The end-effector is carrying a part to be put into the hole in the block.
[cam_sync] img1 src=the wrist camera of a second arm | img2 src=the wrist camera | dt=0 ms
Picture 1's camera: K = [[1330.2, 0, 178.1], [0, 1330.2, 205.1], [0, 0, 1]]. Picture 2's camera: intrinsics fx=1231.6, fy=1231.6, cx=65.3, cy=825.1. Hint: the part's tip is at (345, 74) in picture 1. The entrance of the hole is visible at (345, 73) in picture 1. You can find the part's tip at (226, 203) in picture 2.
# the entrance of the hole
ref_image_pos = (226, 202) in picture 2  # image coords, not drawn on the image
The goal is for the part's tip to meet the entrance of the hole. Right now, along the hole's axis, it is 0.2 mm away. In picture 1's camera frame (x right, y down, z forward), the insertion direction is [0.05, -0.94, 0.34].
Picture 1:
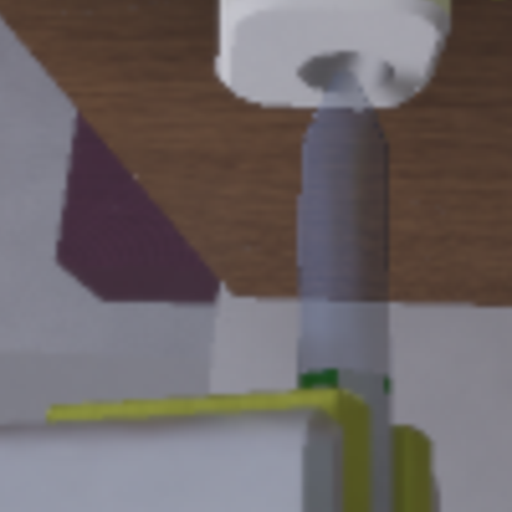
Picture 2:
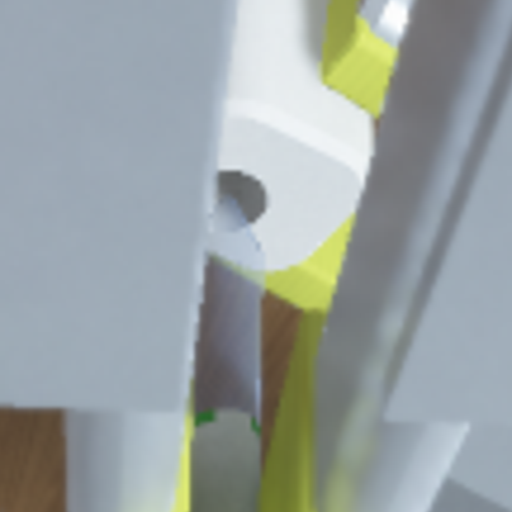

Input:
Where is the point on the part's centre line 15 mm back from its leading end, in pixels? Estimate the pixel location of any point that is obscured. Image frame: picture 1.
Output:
(344, 224)
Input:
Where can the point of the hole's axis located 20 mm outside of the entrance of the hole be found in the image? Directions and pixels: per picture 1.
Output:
(344, 275)
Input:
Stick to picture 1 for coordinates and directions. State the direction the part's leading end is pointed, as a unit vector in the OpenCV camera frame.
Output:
[0.05, -0.94, 0.34]
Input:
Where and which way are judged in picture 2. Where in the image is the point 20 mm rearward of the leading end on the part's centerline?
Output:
(223, 356)
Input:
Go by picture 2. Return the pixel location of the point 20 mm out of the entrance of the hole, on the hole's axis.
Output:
(223, 355)
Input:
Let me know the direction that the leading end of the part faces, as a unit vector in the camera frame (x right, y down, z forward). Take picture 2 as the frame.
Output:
[0.06, -0.96, 0.27]
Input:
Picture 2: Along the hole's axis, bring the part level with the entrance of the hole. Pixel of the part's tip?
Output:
(226, 202)
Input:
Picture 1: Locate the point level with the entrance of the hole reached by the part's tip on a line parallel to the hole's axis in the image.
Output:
(345, 73)
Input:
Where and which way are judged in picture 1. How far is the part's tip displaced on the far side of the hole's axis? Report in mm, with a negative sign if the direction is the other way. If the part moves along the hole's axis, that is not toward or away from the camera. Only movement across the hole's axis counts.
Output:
0.0
